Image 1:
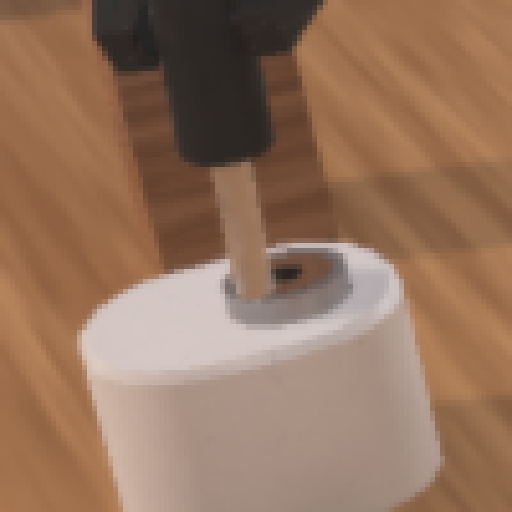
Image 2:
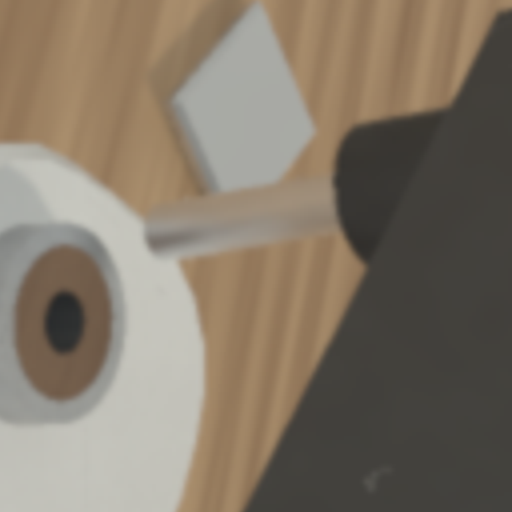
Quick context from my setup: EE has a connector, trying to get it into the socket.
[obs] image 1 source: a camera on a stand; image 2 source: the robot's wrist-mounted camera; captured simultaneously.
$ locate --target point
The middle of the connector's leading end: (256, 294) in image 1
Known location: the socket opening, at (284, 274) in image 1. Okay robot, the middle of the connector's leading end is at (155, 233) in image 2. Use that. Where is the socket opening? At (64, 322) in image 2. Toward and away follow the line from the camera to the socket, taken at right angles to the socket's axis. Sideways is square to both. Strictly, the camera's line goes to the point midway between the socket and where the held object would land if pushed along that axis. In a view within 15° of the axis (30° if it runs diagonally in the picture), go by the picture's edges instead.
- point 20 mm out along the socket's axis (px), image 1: (242, 106)
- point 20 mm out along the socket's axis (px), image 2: (315, 312)
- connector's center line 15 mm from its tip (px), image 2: (335, 202)
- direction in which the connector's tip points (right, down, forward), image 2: [-0.88, 0.22, 0.42]
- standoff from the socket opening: 2.0 mm
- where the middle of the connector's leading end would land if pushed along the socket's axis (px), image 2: (131, 235)
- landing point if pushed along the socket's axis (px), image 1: (260, 311)
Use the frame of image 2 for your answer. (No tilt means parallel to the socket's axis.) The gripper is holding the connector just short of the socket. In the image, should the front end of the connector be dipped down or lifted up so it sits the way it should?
up
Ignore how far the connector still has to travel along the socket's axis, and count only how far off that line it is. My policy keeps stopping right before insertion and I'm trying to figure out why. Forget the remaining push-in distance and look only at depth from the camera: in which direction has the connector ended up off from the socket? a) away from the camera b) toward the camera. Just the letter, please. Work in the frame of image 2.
a
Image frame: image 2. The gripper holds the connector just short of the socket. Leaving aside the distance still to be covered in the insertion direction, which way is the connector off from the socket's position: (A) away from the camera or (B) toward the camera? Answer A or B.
A
